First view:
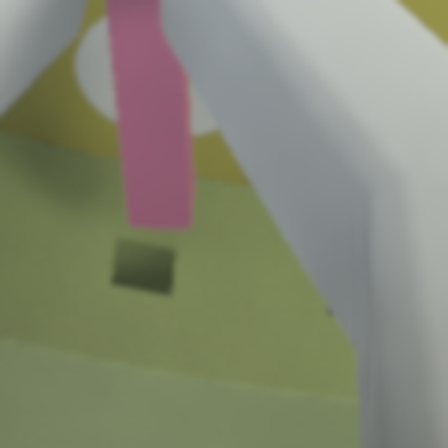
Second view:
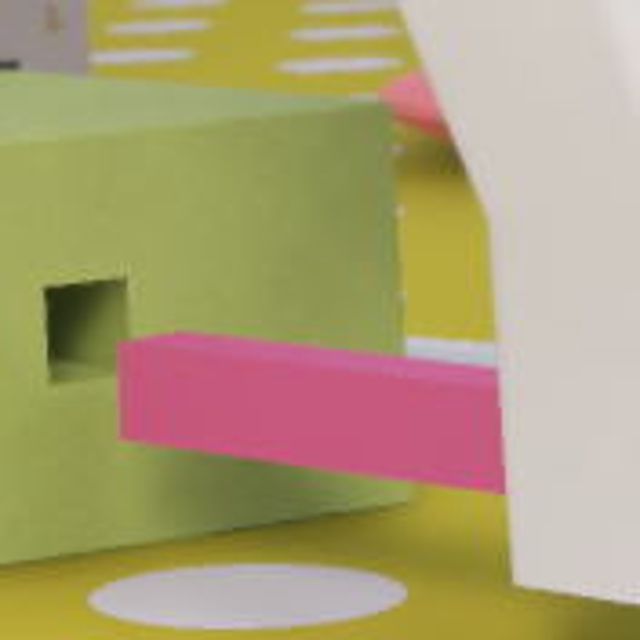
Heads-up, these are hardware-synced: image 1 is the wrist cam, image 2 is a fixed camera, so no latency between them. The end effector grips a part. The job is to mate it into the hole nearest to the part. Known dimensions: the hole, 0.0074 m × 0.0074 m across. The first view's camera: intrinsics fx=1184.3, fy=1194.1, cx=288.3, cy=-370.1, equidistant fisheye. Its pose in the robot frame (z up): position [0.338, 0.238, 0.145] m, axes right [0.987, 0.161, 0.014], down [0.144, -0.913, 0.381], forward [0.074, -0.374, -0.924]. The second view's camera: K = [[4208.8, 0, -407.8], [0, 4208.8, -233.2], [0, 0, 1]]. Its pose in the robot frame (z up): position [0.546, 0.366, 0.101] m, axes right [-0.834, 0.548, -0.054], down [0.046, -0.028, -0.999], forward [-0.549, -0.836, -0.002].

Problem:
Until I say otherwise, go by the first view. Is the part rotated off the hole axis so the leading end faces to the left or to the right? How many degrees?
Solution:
Right, 16°
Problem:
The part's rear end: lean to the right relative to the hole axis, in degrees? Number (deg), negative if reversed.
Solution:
-16
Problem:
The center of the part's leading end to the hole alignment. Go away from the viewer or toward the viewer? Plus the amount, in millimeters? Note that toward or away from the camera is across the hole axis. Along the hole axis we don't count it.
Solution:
Toward, 3.1 mm
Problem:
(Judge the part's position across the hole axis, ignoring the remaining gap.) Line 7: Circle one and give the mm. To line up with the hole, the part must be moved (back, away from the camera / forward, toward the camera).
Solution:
Forward, toward the camera, 3.1 mm
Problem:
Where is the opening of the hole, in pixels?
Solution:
(144, 266)
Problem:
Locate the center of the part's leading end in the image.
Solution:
(162, 206)
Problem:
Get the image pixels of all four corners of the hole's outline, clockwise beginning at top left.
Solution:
(116, 237), (175, 249), (172, 296), (110, 284)
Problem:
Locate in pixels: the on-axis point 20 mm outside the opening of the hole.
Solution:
(182, 164)
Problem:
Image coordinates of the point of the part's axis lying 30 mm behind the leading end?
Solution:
(147, 13)
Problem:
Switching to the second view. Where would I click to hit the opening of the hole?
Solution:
(88, 330)
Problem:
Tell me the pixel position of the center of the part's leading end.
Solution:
(150, 384)
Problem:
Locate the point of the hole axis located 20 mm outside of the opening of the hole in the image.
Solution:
(239, 358)
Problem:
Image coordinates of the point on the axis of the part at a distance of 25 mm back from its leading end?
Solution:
(426, 420)
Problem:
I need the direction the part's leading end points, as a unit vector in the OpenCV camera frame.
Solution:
[-0.67, 0.01, 0.74]
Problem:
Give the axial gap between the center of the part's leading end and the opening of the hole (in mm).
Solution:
8.4 mm
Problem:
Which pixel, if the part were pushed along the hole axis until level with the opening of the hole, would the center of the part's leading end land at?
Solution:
(88, 372)
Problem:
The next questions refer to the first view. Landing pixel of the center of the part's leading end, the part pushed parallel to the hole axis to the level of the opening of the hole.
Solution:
(147, 247)
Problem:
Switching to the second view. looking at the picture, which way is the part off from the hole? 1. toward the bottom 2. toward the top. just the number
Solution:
1
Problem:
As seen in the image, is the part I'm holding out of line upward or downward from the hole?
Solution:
downward
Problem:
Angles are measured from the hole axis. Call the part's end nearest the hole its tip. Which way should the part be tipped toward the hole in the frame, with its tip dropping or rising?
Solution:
rising
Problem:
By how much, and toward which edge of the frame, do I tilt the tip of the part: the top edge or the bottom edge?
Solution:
3° toward the top edge
